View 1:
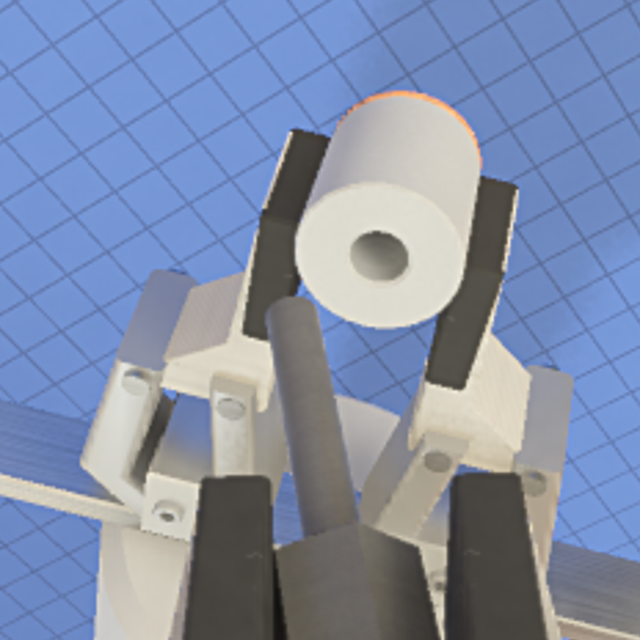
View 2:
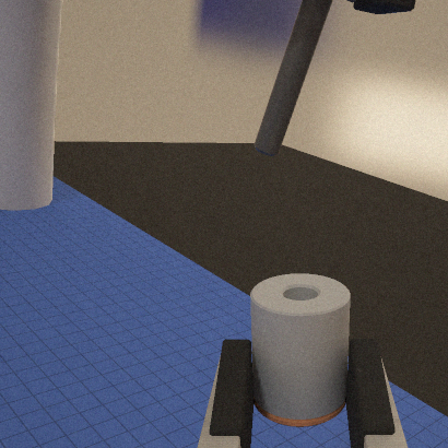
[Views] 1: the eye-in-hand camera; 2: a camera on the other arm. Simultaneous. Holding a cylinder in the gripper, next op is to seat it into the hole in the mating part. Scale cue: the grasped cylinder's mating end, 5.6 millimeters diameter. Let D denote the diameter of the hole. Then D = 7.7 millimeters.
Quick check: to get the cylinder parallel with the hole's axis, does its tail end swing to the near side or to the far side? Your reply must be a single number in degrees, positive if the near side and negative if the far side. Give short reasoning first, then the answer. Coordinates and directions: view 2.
If it were straight, the cylinder would be seen about 80° from end-on
It's seen about 73° from end-on
Its tail end leans 80 - 73 = 7° to the near side, so its tip points to the far side
=> -7
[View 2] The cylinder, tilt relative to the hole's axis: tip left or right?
Left
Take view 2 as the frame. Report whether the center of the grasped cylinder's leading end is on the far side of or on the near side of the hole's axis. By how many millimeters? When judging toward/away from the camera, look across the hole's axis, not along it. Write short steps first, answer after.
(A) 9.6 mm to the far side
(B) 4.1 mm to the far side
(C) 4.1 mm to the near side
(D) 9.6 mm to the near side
View 2: tip at (265, 151), hole at (300, 291)
View 1: tip at (290, 310), hole at (378, 259)
Let g be the gap along the axis, d the offset away from view 2's camera, and s the offset to the right in view 2
s ≈ -7.4 mm
In view 2 it looks 30.2 mm out along the axis: 0.91 g + 0.41 d + 0.01 s = 30.2
In view 1 it looks 7.7 mm out along the axis: 0.54 g - 0.84 d - 0.02 s = 7.7
Solving: g = 28.9 mm, d = 9.6 mm
=> A
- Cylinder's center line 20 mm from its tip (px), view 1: (317, 452)
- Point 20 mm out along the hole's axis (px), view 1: (354, 349)
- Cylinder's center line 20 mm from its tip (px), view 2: (296, 60)
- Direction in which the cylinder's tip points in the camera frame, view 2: [-0.34, 0.84, 0.43]
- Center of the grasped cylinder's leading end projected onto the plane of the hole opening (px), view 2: (267, 275)
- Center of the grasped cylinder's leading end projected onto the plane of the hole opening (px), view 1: (335, 181)
